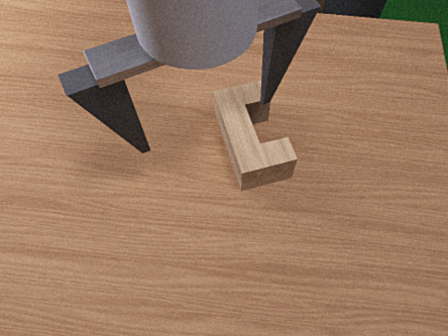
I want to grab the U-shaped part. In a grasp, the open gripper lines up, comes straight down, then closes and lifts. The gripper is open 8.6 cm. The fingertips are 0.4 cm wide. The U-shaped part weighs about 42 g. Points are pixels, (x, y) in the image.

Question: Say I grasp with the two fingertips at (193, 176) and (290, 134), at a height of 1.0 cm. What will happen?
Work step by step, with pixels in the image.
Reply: Way in: clear.
The fingers overlap it by 1.8 cm from their tips.
Width at the pads: 2.0 cm
Once gripped, the pads press on it about 10° from head-on.
Weight: about 42 g
Center of mass: (248, 135), 1.6 cm horizontally from the middle of where it's gripped
The pads can hold that.
Answer: It's held firmly, and lifts cleanly.
